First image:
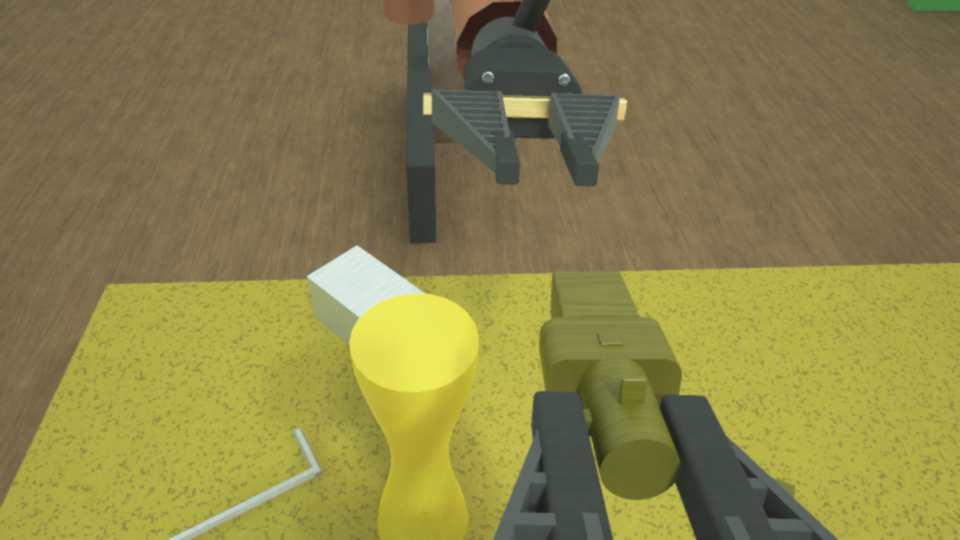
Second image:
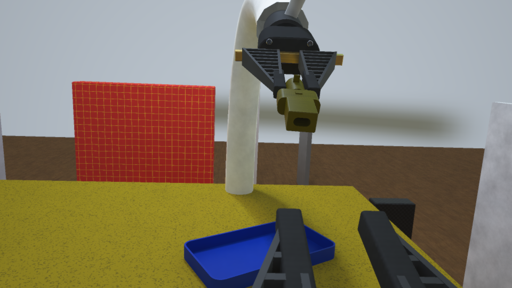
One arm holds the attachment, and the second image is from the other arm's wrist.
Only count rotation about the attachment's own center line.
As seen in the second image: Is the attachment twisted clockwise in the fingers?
Yes
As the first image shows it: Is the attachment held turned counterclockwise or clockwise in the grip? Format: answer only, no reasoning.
Counterclockwise
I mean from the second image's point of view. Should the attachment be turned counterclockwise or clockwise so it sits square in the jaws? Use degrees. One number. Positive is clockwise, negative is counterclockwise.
-2
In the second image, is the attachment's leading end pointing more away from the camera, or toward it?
Toward
